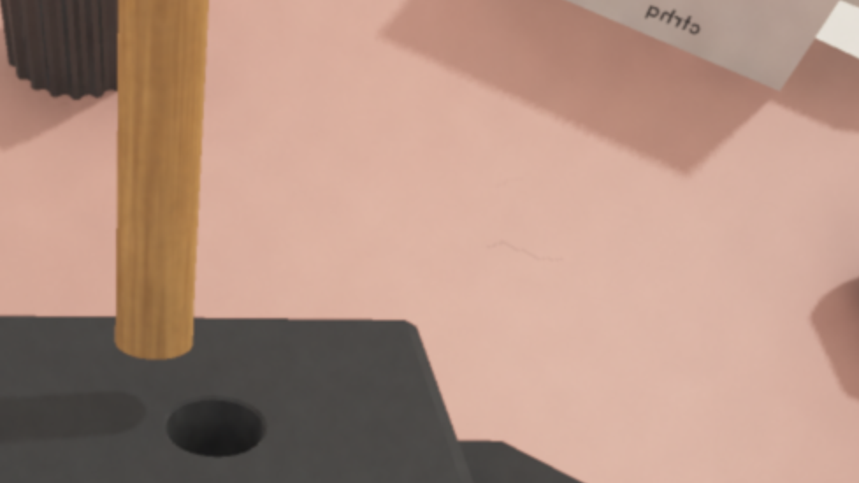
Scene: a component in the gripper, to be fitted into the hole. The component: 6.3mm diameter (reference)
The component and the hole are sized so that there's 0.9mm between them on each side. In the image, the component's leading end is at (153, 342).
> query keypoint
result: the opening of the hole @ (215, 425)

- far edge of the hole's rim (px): (214, 397)
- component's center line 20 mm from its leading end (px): (161, 91)
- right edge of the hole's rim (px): (264, 426)
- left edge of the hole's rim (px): (166, 424)
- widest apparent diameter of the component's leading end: 77 px
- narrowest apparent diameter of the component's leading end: 33 px
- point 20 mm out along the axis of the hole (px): (224, 200)
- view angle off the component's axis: 64.3 degrees
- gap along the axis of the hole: 6.3 mm
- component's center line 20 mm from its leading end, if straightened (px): (154, 100)
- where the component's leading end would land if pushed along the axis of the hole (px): (153, 405)
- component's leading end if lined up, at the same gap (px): (217, 361)
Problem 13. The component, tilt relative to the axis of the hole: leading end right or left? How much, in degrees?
left, 1.3 degrees
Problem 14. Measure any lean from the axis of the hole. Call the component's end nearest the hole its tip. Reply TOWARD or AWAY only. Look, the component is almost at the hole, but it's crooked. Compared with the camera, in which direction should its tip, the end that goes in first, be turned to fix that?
AWAY
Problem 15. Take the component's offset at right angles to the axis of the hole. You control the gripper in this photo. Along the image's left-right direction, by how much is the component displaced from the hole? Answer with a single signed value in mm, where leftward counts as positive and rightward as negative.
+5.2 mm
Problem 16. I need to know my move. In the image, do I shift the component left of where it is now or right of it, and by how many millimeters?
Right of it, 5.2 mm
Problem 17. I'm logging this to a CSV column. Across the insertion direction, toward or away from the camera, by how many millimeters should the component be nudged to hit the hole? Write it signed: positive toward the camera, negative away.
2.7
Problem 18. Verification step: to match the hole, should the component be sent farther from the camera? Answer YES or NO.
NO
